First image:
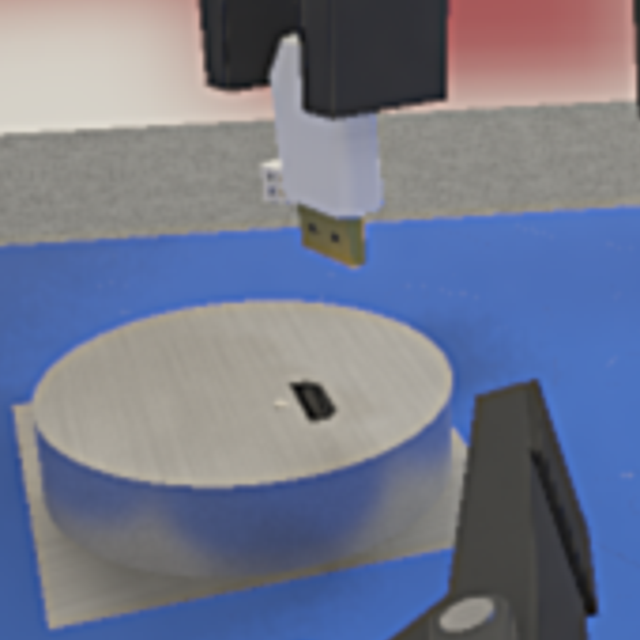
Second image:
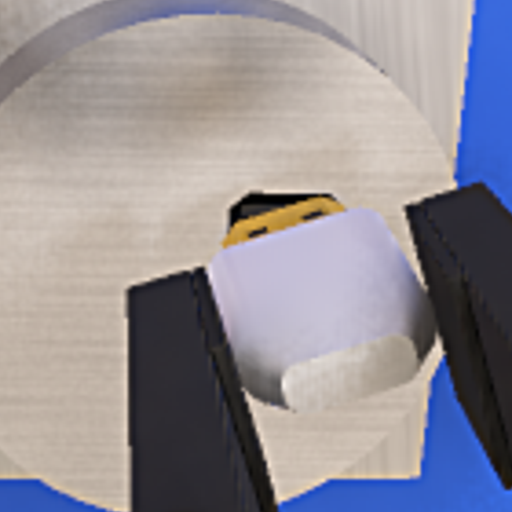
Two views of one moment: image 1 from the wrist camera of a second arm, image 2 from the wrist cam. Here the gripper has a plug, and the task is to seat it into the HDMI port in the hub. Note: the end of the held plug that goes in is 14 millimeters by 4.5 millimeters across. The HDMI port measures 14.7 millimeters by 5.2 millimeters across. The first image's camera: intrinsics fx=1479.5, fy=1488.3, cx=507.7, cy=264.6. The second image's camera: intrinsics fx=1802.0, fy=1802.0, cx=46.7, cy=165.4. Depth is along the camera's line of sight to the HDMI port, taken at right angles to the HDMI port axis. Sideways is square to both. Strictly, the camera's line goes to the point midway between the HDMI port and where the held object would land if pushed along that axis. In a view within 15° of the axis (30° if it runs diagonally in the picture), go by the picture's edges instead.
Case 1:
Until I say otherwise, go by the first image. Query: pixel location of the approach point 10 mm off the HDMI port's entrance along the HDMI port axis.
[311, 343]

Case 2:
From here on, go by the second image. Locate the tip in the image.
[283, 226]

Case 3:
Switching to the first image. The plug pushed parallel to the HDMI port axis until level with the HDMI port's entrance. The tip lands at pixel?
[343, 379]

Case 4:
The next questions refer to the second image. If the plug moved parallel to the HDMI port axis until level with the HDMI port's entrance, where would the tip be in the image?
[246, 163]

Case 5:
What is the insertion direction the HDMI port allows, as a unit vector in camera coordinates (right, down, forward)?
[-0.08, -0.31, 0.95]

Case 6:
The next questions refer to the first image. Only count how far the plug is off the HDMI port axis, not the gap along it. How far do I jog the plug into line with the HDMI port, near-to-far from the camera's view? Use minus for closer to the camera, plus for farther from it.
-7 mm

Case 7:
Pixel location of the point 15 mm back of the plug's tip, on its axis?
[329, 164]

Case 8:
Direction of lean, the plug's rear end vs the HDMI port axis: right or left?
left

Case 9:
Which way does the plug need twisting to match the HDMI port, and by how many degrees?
Clockwise, 20°

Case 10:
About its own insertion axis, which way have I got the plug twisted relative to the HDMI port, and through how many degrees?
Counterclockwise, through 20 degrees.

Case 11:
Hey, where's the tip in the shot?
[338, 254]

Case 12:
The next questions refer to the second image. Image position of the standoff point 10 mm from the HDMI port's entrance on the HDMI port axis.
[305, 241]

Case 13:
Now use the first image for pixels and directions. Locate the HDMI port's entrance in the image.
[314, 400]

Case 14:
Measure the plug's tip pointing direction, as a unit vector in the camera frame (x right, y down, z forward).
[0.05, 0.93, 0.37]

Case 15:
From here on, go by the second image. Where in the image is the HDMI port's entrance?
[287, 212]

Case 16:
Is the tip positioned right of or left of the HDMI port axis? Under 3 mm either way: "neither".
neither

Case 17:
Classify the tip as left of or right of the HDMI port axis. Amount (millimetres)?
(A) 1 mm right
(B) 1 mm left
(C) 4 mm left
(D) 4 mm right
B

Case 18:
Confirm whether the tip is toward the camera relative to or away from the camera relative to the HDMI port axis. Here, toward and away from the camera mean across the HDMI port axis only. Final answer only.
toward
